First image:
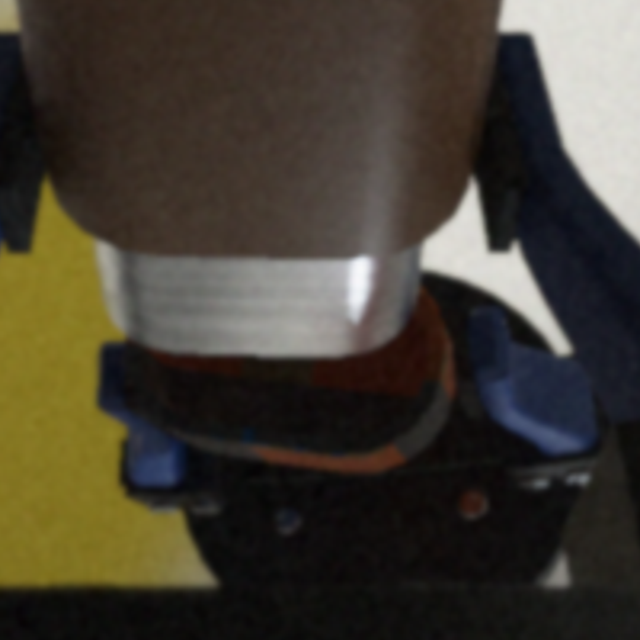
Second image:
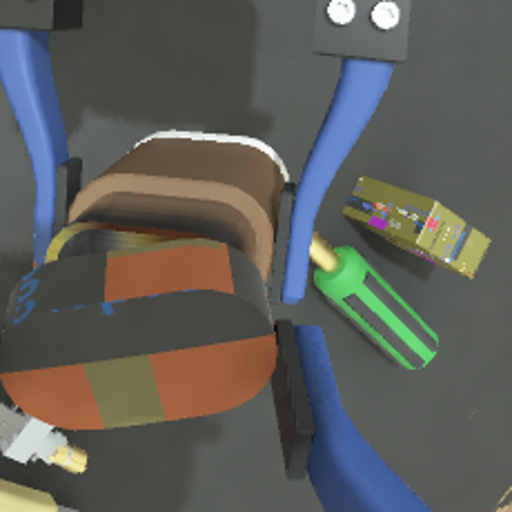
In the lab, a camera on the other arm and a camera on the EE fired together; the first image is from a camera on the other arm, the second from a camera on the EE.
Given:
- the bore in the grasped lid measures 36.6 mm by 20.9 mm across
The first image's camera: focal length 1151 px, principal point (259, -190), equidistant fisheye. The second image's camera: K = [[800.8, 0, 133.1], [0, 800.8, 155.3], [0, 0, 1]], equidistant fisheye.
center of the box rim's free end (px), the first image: (259, 281)
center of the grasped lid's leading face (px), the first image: (279, 349)
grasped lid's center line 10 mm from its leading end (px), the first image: (296, 368)
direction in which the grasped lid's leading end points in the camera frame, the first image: [-0.24, -0.65, -0.72]
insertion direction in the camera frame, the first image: [0.00, -0.85, -0.52]
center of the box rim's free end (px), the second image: (141, 282)
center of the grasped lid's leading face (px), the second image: (136, 311)
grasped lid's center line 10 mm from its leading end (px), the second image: (136, 354)
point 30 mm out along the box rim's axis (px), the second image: (92, 355)
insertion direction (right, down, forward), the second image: [0.24, -0.20, 0.95]
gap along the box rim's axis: 14.0 mm
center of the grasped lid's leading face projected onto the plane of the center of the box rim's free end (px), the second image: (155, 281)
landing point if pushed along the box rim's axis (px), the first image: (281, 285)
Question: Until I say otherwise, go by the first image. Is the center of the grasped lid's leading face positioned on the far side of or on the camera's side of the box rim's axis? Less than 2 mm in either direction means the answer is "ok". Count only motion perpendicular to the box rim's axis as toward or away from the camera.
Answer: ok
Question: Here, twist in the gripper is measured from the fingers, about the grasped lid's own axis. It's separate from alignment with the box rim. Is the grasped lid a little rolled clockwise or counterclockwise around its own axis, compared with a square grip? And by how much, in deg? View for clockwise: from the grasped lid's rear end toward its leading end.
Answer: 11.8 degrees counterclockwise
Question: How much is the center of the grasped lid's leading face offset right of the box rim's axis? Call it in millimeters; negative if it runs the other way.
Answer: 2.5
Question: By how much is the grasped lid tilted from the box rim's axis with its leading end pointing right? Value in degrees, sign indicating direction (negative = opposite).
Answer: -13.5
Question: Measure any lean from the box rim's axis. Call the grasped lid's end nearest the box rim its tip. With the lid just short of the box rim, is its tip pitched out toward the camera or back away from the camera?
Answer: Out toward the camera
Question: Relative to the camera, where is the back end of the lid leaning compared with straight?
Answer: Away from the camera
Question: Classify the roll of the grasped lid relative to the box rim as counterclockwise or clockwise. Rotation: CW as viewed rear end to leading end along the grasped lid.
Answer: counterclockwise
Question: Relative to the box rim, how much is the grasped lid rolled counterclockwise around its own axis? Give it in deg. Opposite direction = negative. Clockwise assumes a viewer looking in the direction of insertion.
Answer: 11.8
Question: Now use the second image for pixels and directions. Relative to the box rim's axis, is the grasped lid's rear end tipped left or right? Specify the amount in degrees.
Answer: 12.7 degrees right
